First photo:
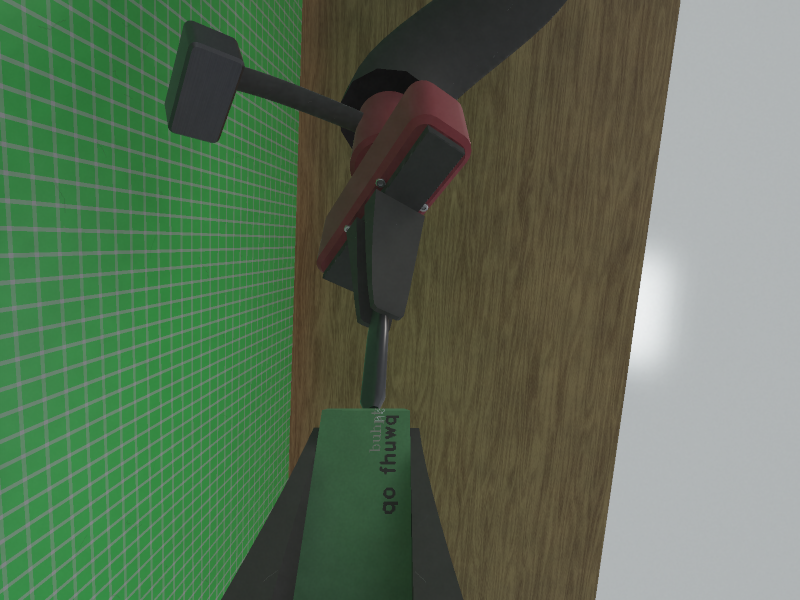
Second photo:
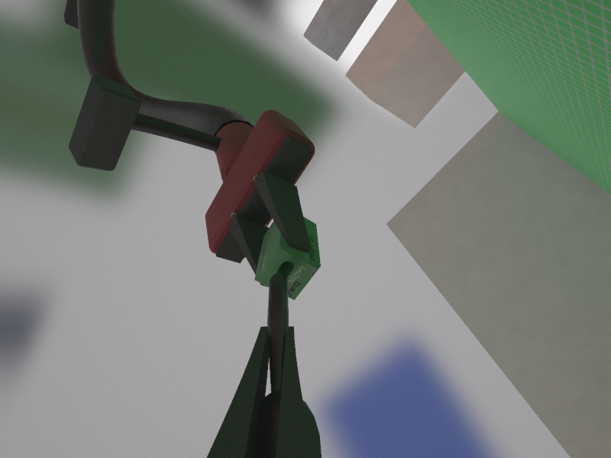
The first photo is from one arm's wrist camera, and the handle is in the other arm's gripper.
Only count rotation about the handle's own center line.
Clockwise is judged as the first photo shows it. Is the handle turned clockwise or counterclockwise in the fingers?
Clockwise
